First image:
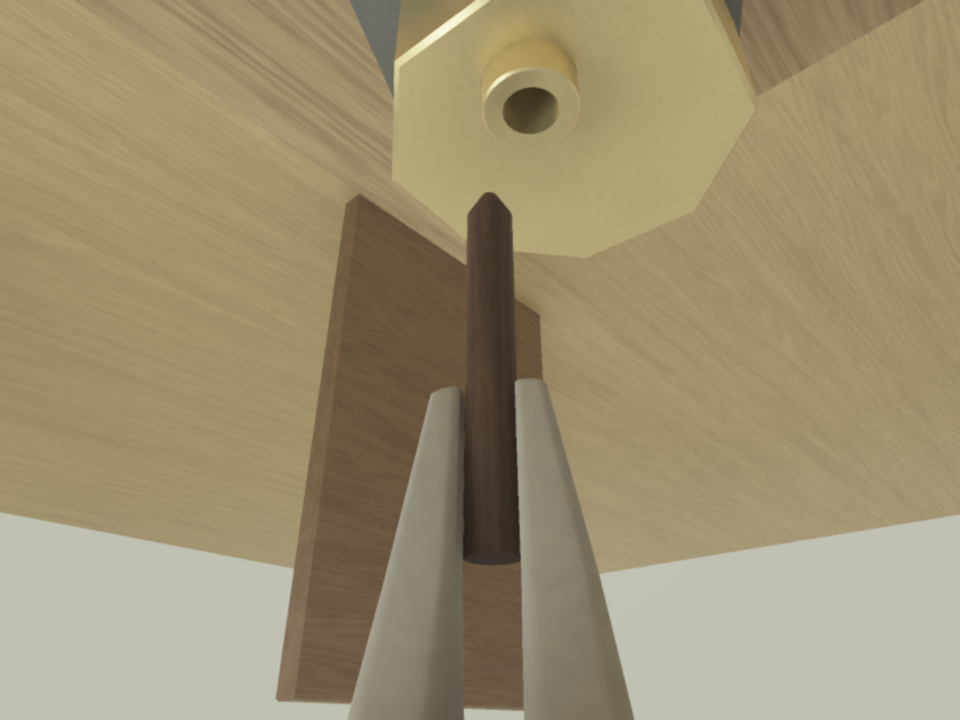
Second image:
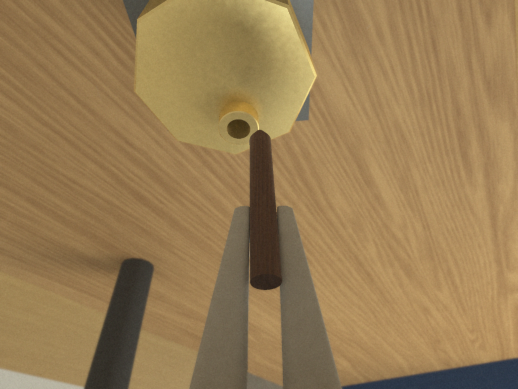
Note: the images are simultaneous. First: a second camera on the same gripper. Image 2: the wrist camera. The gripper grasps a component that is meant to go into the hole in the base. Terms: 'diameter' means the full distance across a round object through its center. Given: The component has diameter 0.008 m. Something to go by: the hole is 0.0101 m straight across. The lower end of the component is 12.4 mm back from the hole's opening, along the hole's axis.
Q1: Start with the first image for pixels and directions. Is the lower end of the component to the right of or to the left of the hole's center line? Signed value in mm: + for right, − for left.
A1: -7.8
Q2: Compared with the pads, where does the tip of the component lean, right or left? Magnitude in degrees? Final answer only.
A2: right, 1 deg
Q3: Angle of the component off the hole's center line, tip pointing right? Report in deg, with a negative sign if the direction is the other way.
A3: 0
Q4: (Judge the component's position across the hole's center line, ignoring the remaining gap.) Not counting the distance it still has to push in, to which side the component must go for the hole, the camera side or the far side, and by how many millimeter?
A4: To the camera side, 8.1 mm.
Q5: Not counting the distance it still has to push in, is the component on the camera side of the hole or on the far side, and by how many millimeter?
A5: On the far side, 8.1 mm.
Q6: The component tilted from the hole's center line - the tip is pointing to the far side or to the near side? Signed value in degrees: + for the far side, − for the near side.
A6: -1
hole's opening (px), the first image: [530, 111]
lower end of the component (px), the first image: [489, 197]
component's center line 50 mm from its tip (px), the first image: [492, 464]
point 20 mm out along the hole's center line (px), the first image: [535, 195]
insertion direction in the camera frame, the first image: [0.00, -0.87, 0.50]
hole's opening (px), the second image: [238, 129]
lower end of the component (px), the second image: [259, 132]
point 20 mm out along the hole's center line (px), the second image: [237, 160]
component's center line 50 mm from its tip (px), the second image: [264, 239]
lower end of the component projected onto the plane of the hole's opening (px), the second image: [259, 114]
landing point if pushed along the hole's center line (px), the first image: [489, 148]
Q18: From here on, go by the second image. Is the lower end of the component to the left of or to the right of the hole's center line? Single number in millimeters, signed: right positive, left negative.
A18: 8.5
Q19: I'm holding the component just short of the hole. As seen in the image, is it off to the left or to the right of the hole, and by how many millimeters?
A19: To the right, 8.5 mm
